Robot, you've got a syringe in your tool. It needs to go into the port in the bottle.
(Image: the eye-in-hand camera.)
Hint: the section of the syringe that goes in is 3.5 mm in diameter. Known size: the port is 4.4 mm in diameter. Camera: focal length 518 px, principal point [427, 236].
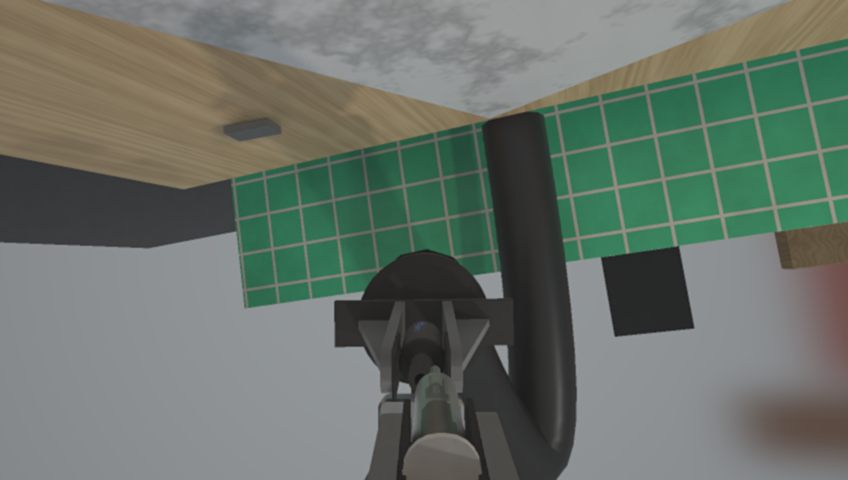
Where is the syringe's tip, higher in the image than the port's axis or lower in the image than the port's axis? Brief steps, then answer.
Tip at [435, 370], port at [421, 380]
Gap along the axis ≈ 11.1 mm
Pushed straight in, it lands at [434, 361]
Its miss has a component of 19.2 px up in the image
Scale that way ≈ 3.18 px/mm
Offset = 19.2 / 3.18 = 6.0 mm
Answer: Higher
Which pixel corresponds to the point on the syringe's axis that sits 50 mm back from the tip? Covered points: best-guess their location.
[438, 436]
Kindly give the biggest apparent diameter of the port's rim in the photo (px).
14 px
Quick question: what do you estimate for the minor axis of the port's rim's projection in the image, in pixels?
14 px
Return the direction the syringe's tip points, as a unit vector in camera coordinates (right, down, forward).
[0.00, 0.00, 1.00]
